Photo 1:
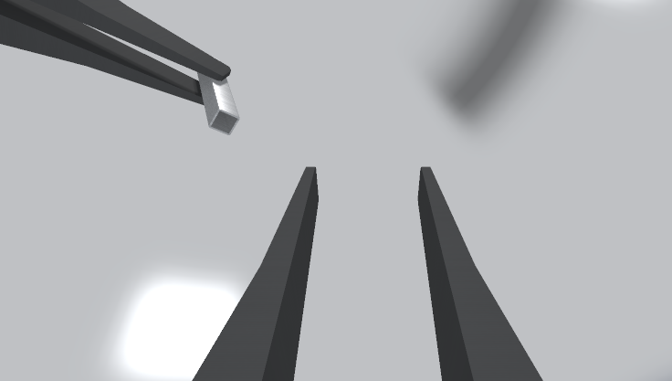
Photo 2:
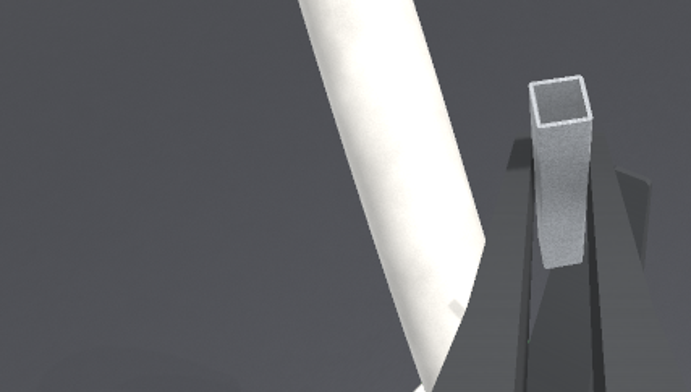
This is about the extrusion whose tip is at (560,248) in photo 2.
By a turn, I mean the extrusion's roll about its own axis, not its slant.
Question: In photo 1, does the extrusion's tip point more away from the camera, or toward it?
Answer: Toward
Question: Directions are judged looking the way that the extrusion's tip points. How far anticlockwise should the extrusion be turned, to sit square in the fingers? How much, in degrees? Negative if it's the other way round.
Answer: -10.5
